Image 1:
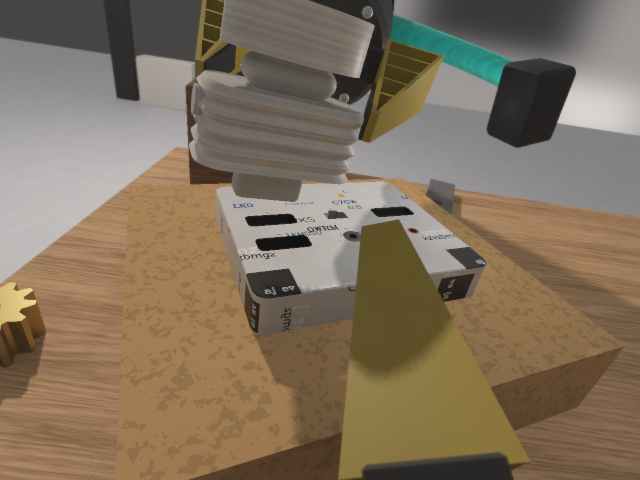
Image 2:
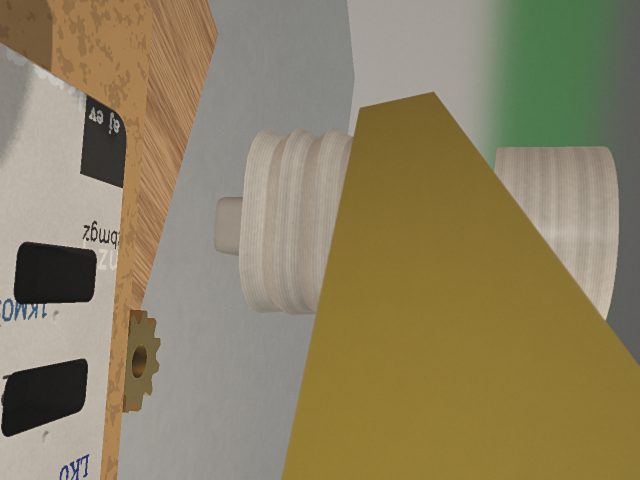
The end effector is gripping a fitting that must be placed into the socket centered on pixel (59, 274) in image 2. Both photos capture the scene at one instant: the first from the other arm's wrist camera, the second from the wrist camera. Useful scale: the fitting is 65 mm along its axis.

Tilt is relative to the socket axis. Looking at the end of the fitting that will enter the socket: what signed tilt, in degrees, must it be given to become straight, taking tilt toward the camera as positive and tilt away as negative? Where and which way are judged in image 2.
8°

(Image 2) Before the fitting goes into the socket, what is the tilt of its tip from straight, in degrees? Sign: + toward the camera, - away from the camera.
-8°

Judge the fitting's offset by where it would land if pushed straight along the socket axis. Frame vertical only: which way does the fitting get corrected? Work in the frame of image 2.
Toward the bottom

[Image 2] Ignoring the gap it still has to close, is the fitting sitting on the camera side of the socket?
No

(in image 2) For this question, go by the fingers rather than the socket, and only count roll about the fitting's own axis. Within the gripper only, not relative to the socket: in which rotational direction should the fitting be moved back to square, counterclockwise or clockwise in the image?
Clockwise

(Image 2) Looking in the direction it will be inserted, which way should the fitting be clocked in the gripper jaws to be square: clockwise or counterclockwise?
Clockwise

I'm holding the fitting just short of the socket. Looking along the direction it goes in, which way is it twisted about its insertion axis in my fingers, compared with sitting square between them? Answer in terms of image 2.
Counterclockwise
